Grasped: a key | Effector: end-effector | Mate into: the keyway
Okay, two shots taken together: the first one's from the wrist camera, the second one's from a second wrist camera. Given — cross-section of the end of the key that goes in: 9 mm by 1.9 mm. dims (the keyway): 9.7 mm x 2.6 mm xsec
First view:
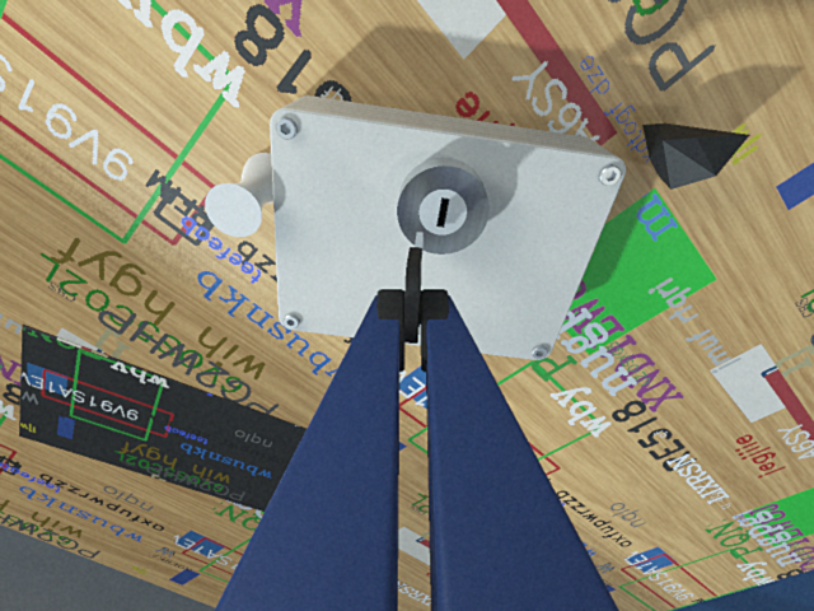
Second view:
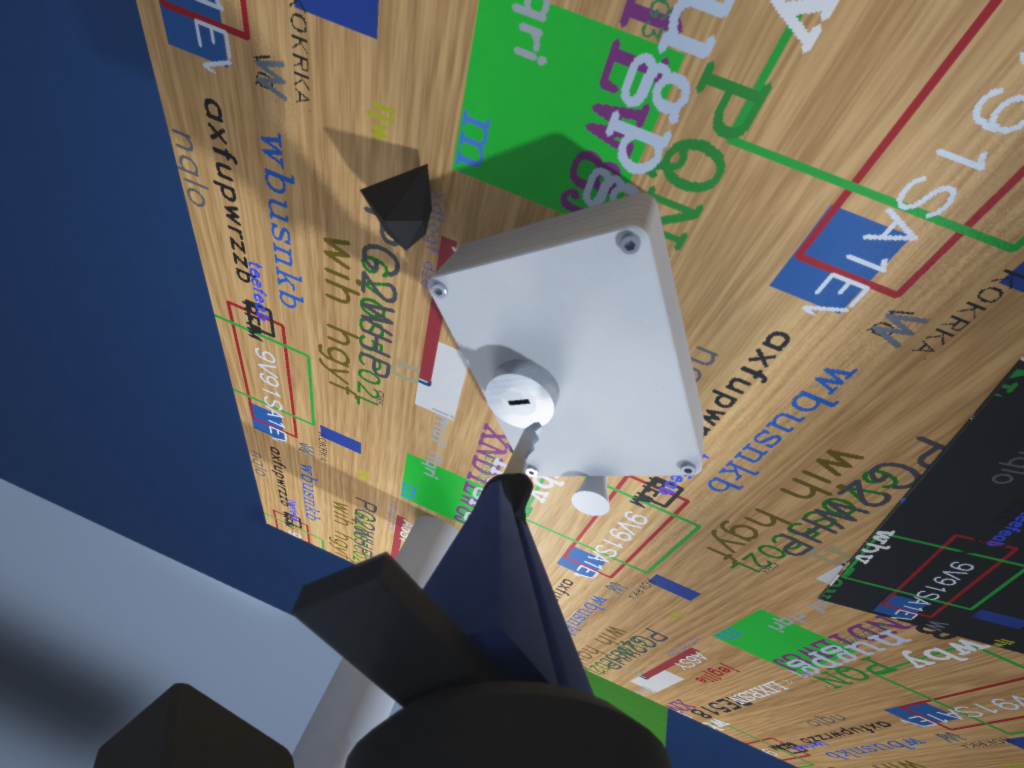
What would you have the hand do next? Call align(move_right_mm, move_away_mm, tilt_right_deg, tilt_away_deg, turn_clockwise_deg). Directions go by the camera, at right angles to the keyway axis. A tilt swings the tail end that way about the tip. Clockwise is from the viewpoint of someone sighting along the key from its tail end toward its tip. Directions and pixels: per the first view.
align(7.6, -6.9, 2, 6, 7)
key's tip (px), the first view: x=419, y=243
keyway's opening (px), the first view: x=442, y=212
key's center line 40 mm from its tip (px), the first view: x=412, y=302
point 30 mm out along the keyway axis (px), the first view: x=447, y=255
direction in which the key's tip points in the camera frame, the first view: [0.07, -0.47, 0.88]
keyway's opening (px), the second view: x=518, y=402
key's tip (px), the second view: x=537, y=423
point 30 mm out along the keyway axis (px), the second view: x=494, y=456
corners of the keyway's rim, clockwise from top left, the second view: x=507, y=400, x=528, y=398, x=530, y=403, x=509, y=405
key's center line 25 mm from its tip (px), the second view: x=514, y=473
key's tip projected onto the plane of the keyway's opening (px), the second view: x=542, y=411
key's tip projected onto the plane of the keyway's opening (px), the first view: x=420, y=234
